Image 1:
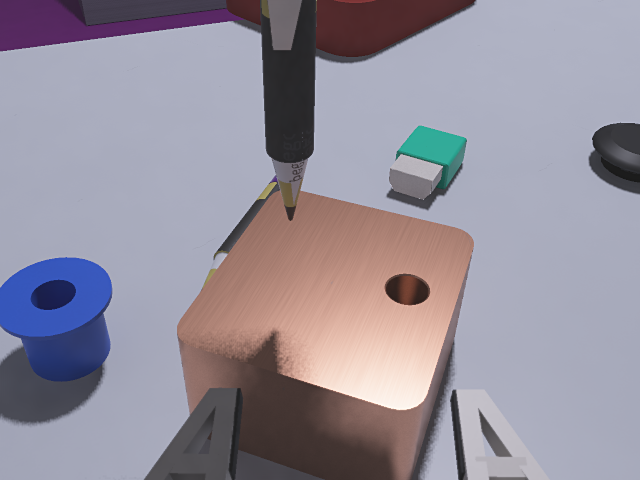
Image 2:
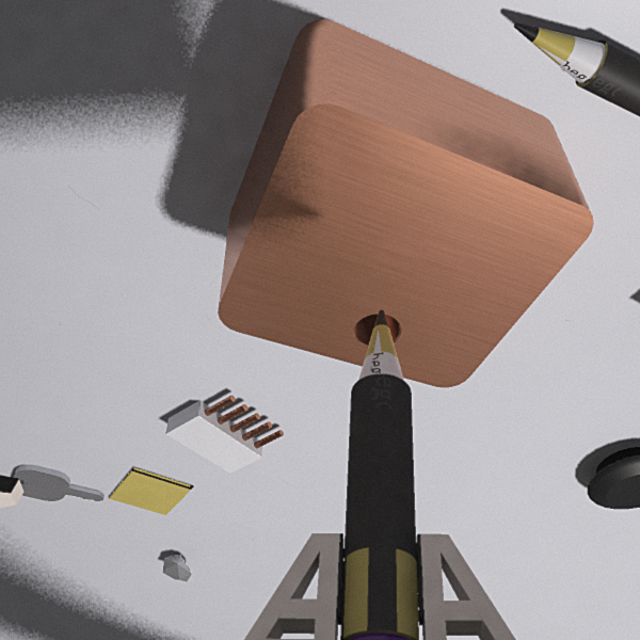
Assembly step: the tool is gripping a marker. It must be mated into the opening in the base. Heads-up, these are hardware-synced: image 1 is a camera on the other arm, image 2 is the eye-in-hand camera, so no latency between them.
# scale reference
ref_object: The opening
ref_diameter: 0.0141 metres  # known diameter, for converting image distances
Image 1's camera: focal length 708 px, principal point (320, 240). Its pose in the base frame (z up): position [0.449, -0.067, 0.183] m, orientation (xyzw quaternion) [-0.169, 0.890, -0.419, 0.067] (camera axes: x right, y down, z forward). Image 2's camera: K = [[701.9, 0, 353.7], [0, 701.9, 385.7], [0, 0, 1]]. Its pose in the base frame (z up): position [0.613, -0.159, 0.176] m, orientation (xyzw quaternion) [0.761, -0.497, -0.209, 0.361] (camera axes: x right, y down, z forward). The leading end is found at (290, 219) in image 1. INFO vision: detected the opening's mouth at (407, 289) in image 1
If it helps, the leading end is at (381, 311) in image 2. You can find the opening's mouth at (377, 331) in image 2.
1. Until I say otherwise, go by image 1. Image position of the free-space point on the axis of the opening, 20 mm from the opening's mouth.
(413, 242)
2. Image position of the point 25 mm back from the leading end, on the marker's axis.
(289, 150)
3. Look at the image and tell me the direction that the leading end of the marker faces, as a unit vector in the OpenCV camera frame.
[-0.02, 0.72, 0.69]
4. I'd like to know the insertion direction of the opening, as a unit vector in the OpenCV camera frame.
[-0.02, 0.77, 0.64]
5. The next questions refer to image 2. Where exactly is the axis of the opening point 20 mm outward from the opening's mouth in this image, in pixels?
(381, 380)
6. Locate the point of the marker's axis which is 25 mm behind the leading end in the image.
(381, 391)
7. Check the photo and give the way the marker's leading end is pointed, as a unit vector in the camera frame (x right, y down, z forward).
[0.03, -0.75, 0.66]
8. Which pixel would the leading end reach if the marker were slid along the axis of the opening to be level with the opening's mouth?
(373, 229)
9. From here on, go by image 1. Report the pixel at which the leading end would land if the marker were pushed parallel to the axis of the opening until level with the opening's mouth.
(291, 296)
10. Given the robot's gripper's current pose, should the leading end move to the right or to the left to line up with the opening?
Right
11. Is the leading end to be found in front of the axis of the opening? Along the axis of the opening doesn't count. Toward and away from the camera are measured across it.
Yes
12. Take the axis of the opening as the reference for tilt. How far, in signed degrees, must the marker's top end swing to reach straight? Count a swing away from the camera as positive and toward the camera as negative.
+4°
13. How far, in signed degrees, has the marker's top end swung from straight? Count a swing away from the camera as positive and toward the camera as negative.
-4°
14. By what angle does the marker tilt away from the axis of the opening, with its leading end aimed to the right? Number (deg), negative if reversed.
0
